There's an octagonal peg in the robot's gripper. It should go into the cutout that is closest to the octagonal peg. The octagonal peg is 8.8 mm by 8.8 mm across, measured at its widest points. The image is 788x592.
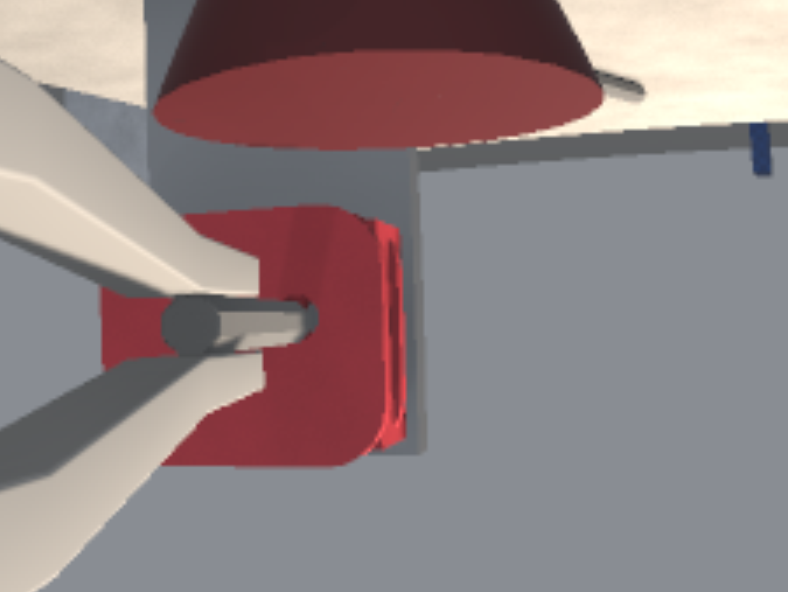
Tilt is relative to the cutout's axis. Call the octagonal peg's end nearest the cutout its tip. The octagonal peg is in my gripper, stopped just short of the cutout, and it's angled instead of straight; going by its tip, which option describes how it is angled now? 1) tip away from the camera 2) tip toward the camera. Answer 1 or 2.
1

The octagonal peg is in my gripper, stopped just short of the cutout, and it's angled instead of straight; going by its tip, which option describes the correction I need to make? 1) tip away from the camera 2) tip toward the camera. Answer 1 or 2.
2

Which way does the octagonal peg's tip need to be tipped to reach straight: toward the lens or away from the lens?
Toward the lens, by 7°.
